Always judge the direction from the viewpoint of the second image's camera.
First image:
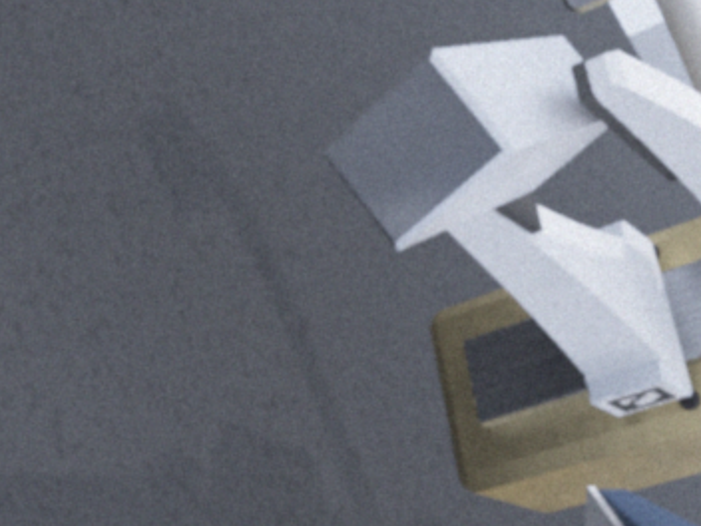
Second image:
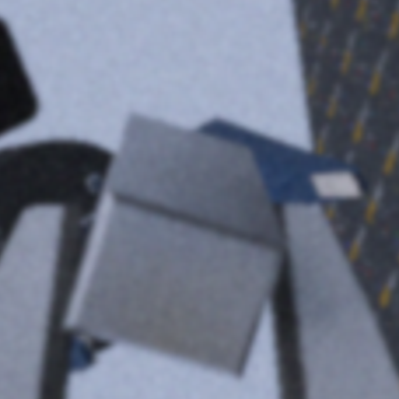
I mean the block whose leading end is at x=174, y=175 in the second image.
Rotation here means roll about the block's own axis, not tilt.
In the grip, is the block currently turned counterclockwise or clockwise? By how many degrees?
Clockwise, 17.6 degrees
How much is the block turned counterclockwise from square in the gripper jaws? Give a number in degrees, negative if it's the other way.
-17.6
